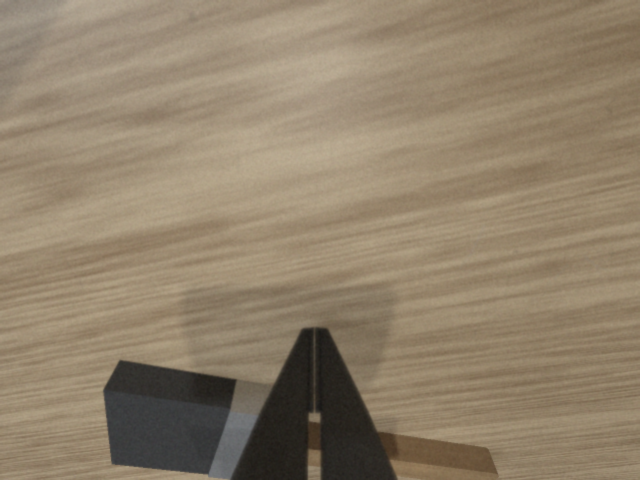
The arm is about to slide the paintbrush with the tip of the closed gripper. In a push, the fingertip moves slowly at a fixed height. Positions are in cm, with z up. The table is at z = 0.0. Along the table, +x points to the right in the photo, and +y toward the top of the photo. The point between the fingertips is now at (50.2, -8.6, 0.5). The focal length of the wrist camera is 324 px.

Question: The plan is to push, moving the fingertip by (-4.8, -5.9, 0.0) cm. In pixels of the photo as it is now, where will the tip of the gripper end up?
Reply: (205, 418)

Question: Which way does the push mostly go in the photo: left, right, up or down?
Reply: left

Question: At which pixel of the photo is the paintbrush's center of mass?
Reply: (269, 438)

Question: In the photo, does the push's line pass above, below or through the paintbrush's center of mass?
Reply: Above it

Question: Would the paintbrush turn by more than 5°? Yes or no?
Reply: Yes
